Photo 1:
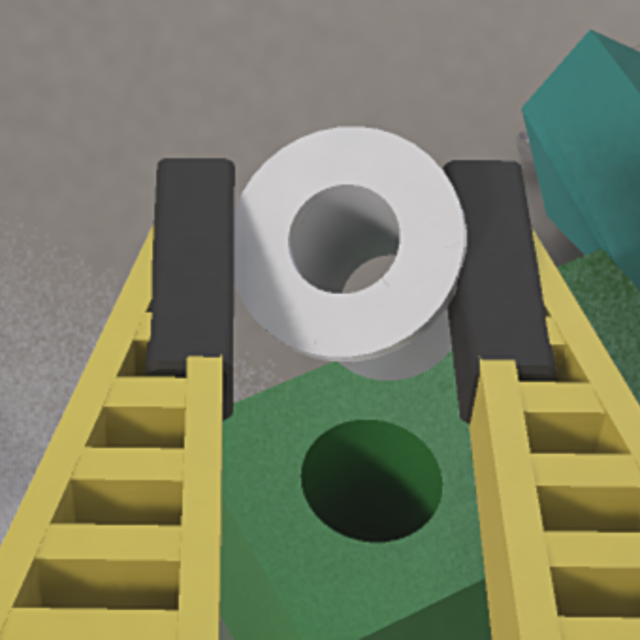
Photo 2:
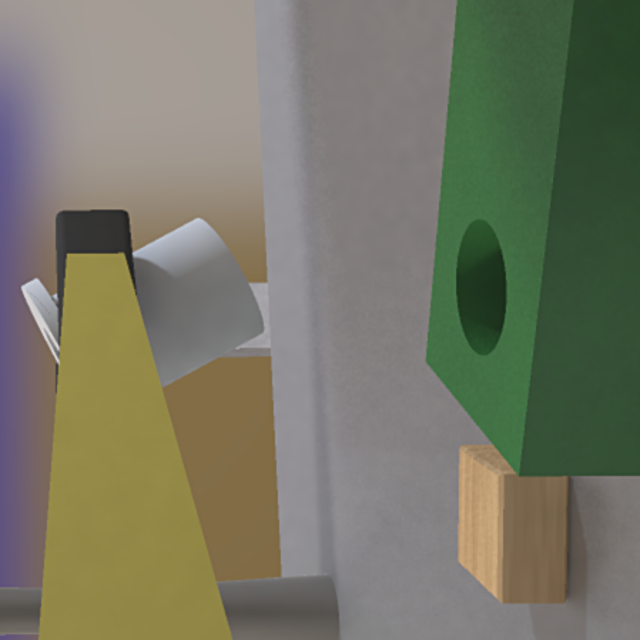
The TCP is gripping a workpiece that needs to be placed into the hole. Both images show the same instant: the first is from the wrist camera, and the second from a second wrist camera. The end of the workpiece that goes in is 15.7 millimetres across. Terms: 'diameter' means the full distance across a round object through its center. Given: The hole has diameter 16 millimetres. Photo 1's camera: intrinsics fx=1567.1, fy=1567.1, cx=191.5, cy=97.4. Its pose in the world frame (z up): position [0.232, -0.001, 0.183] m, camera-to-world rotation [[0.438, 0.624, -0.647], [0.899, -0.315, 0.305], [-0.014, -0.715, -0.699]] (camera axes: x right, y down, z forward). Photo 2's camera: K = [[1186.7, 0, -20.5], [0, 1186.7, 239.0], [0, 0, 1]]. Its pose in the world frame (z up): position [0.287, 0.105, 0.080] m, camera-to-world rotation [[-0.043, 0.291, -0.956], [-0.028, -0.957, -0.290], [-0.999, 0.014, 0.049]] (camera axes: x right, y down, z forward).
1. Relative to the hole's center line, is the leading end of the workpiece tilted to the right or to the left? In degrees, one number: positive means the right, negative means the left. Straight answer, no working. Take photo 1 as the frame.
12
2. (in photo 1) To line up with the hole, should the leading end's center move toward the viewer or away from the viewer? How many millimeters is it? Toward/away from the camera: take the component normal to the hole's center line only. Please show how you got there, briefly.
Photo 1: leading end at (389, 303), hole at (371, 479)
Photo 2: leading end at (228, 276), hole at (479, 287)
Let g be the gap along the axis, d the offset away from photo 1's camera, and s the offset to the right in photo 1
s ≈ -0.3 mm
In photo 1 it looks 17.4 mm out along the axis: 0.54 g + 0.84 d = 17.4
In photo 2 it looks 27.6 mm out along the axis: 0.94 g + 0.19 d - 0.28 s = 27.6
Solving: g = 28.8 mm, d = 2.2 mm
Final answer: toward, 2.2 mm
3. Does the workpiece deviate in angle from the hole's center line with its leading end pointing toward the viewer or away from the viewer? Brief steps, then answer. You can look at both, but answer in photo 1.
Leading end at (389, 303)
20 mm back along its center line: (349, 246)
If it were straight, that would be at (405, 167)
The difference has a component of 68.2 px toward the viewer
At about 8.2 px/mm, that's 68.2 / 8.2 = 8.3 mm
Its rear end leans asin(8.3 / 20) = 25° that way, so its leading end points away from the viewer
Final answer: away
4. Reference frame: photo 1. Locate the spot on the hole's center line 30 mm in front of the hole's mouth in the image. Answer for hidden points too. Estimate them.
(391, 314)
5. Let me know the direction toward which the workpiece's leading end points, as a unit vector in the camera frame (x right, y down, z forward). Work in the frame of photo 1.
[0.29, 0.37, 0.88]
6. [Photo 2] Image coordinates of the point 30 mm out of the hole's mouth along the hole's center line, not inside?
(221, 290)
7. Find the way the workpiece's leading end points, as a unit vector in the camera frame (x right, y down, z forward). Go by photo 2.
[0.88, -0.47, 0.04]
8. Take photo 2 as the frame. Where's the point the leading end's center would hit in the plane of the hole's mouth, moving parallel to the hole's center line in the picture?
(474, 272)
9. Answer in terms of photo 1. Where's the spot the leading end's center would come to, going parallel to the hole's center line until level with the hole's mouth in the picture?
(370, 461)
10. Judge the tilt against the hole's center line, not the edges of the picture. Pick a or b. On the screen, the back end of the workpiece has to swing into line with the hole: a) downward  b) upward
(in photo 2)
b
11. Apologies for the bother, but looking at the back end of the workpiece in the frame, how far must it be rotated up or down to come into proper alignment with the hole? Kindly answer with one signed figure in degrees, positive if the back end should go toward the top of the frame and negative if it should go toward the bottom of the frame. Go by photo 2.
+27°
